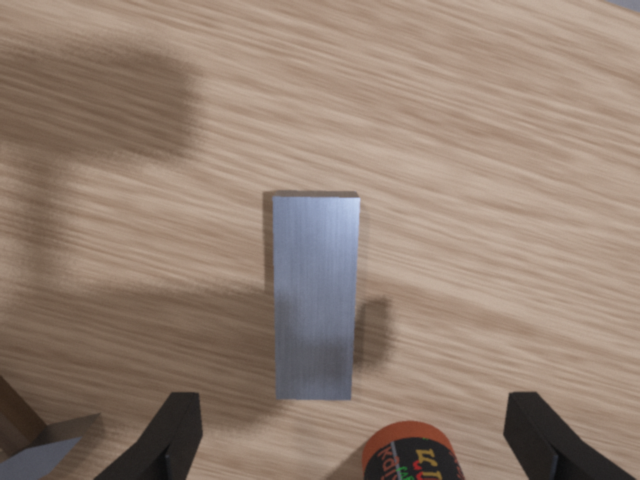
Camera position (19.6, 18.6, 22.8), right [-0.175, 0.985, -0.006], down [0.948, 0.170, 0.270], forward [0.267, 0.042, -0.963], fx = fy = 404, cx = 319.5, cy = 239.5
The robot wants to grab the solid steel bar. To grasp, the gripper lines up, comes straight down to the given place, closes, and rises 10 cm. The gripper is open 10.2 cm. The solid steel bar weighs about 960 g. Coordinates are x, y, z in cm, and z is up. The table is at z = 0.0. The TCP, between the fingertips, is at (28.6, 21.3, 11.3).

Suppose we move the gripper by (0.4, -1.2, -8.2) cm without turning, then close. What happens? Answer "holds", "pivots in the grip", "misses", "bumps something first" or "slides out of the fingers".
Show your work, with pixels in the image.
Open fingertips: (222, 311) and (414, 311)
Their height above the table: 3.1 cm
Way in: clear.
Between the pads: nothing. They close 0.8 cm short of it.
Answer: misses

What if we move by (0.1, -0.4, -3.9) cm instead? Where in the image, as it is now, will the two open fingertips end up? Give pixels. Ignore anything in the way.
(218, 351) and (456, 351)

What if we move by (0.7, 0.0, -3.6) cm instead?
(224, 369) and (463, 369)

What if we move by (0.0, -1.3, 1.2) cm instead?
(147, 432) and (479, 432)

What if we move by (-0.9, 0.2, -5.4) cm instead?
(241, 316) and (463, 316)
